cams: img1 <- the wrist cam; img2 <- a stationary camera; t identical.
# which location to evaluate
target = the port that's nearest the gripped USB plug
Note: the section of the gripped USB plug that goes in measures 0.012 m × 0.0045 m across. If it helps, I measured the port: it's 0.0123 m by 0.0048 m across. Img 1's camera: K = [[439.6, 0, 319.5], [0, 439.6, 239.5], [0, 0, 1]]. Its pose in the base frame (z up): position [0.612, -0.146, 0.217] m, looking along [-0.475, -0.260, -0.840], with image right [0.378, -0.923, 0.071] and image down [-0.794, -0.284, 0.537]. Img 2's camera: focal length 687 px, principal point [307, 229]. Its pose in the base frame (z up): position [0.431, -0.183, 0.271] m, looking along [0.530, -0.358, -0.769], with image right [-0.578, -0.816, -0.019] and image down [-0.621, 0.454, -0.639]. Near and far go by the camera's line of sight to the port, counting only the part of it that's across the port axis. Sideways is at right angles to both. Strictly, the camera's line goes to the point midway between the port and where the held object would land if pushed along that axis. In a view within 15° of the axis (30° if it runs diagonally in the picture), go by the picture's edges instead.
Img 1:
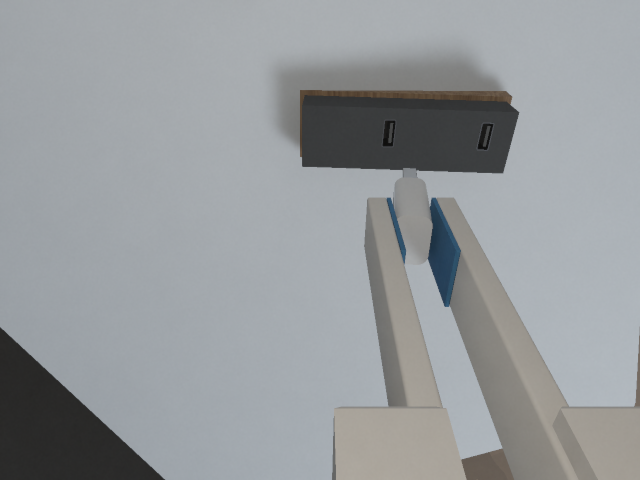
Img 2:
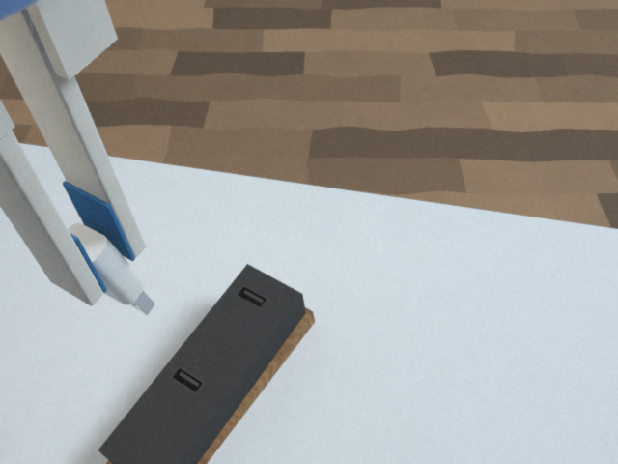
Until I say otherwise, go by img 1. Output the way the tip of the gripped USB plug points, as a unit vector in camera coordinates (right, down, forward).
[0.15, -0.48, 0.87]
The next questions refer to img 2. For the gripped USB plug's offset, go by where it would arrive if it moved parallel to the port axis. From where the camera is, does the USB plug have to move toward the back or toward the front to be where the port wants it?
front
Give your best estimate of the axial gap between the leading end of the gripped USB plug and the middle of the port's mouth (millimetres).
61.7
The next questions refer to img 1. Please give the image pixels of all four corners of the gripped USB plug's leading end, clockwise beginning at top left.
[402, 167], [416, 168], [412, 201], [399, 200]
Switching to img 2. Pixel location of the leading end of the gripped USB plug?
[138, 302]
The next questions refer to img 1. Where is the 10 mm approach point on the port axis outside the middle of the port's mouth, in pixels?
[391, 141]
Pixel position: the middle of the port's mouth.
[388, 133]
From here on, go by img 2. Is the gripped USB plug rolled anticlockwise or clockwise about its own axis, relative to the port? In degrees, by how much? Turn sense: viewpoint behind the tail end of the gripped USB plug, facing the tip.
1° anticlockwise
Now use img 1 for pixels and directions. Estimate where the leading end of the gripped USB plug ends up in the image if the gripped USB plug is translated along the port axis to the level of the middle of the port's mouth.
[389, 126]
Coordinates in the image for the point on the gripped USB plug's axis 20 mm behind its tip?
[409, 209]
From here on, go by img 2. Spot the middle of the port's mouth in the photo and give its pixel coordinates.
[187, 380]
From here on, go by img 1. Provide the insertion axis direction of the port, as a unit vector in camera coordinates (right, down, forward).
[0.03, -0.54, 0.84]
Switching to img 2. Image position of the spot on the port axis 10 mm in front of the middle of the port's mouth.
[181, 370]
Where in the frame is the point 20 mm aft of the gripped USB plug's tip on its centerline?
[112, 274]
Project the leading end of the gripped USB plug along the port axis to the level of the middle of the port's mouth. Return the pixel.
[181, 376]
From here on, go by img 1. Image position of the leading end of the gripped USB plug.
[407, 184]
